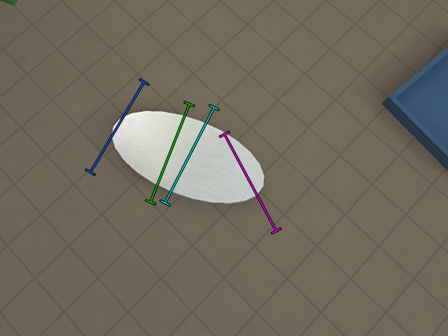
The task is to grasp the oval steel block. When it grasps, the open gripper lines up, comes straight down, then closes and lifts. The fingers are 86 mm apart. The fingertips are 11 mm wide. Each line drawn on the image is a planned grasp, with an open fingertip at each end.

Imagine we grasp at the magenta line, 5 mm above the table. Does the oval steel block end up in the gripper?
No
